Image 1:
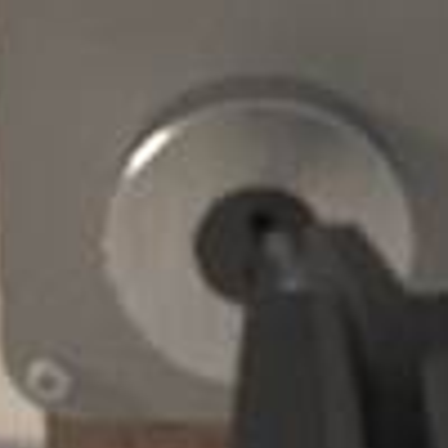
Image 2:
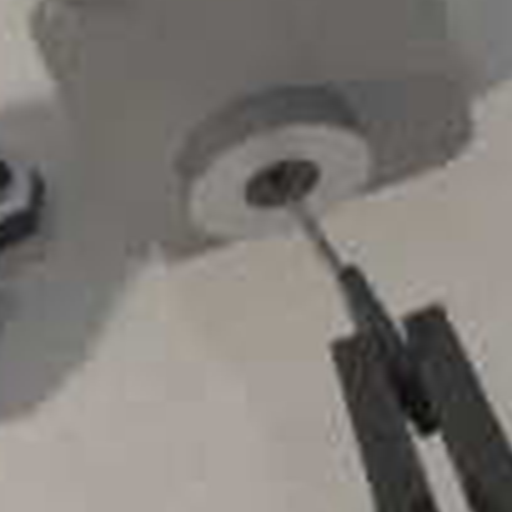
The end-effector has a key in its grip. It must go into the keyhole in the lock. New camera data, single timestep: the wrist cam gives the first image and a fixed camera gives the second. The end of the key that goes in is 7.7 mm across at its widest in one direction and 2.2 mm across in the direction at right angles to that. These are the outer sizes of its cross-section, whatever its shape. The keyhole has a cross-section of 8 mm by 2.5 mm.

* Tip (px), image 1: (259, 241)
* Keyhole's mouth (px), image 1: (259, 247)
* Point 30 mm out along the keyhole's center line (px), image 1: (268, 403)
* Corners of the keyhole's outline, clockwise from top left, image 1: (247, 211), (272, 211), (272, 284), (247, 284)
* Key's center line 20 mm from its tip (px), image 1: (298, 311)
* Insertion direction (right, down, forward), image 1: [0.00, -0.22, 0.98]
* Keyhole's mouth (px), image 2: (281, 183)
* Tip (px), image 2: (281, 183)
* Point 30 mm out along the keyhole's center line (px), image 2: (334, 323)
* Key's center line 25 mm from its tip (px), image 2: (342, 279)
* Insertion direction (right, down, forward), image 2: [-0.41, -0.75, 0.53]
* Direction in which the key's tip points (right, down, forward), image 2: [-0.53, -0.62, 0.58]
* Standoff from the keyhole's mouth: 0.0004 m
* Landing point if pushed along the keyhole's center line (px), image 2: (280, 181)
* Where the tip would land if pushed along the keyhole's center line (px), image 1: (259, 239)

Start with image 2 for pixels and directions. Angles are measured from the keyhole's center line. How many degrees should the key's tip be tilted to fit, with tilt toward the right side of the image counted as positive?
9°

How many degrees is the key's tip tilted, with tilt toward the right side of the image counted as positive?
-9°

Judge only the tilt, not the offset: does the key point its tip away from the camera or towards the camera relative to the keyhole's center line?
Away

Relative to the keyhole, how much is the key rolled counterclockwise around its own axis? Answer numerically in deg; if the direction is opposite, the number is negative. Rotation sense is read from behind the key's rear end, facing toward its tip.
0

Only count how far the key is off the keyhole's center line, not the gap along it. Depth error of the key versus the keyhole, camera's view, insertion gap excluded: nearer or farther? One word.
nearer

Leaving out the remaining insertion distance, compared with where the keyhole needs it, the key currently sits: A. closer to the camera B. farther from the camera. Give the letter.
A

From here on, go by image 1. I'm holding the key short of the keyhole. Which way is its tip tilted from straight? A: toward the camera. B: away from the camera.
B
